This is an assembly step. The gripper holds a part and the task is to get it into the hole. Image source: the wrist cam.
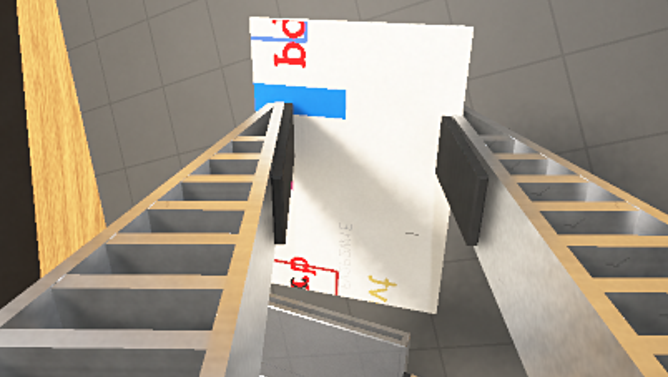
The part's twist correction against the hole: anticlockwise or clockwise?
The twist correction is clockwise.

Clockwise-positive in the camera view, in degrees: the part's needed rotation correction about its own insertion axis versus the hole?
6°

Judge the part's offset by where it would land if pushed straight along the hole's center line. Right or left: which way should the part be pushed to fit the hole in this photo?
It should be pushed to the left.

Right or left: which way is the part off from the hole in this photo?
It's off to the right.

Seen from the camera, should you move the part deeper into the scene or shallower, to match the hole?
Deeper

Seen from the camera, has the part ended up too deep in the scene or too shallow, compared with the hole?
Too shallow

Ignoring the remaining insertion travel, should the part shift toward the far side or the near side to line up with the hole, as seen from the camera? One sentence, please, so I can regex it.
It should shift toward the far side.

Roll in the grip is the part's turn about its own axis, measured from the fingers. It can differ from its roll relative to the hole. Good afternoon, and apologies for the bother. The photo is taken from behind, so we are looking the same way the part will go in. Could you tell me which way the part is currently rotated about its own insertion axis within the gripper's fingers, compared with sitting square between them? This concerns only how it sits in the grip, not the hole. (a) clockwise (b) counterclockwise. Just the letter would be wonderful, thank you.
a

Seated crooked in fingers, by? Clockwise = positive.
+14°
